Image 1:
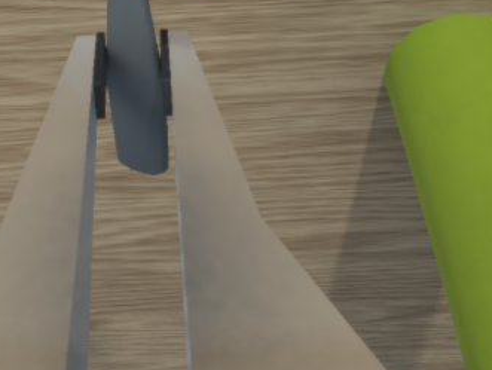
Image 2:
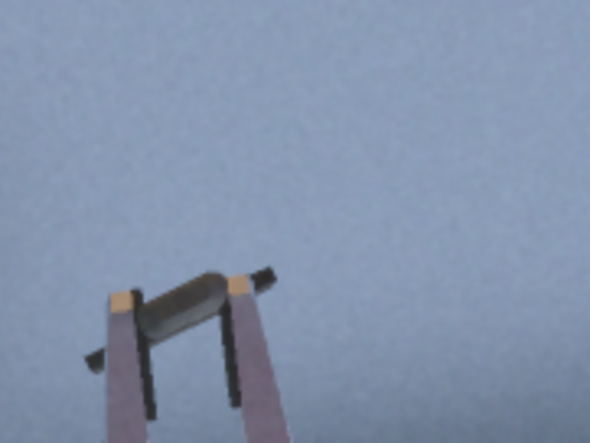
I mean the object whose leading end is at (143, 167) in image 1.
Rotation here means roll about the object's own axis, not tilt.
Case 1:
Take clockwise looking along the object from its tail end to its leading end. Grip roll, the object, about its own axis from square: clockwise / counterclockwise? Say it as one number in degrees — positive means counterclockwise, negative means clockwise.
-18
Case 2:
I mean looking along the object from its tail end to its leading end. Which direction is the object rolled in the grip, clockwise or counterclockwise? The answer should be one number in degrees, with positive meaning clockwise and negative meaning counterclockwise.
18
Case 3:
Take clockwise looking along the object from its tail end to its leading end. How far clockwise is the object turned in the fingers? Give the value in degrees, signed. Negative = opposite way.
18
